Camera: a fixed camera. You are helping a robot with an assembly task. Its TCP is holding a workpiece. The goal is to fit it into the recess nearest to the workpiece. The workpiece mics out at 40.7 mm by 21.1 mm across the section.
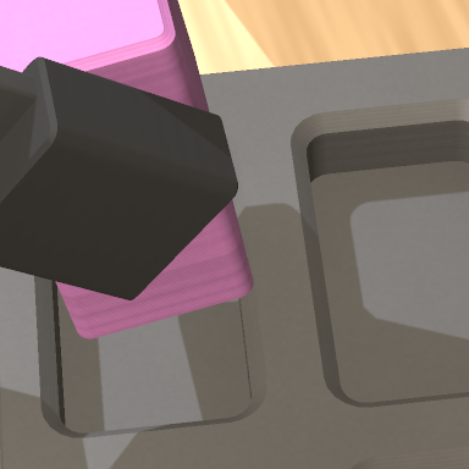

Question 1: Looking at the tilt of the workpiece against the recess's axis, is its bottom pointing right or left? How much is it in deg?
right, 8°

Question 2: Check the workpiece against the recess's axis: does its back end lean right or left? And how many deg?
left, 8°

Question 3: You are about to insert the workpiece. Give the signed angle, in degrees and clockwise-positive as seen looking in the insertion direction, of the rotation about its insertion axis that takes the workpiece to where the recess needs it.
+6°

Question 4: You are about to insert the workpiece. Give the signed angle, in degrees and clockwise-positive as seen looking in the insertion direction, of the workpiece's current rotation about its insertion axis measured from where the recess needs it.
-6°

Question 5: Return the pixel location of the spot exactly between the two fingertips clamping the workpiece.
(132, 26)

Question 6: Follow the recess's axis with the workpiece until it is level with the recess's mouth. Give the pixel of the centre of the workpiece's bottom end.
(150, 273)

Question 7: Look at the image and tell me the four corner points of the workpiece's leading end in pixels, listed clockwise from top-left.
(39, 96), (186, 54), (248, 293), (87, 338)

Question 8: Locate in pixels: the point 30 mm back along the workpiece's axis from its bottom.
(78, 21)

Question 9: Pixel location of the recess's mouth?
(143, 273)

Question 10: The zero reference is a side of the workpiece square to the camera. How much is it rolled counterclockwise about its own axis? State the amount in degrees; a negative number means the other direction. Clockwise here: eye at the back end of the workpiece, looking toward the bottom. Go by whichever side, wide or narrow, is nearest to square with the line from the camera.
-5

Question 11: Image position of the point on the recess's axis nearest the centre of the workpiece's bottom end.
(132, 191)

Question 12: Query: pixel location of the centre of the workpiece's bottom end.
(139, 190)
